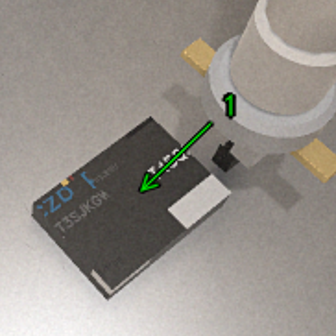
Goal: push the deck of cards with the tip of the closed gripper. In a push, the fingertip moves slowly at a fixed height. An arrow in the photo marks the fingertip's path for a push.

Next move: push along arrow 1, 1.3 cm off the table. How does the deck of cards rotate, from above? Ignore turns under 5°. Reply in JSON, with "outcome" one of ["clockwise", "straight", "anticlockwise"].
{"outcome": "straight"}
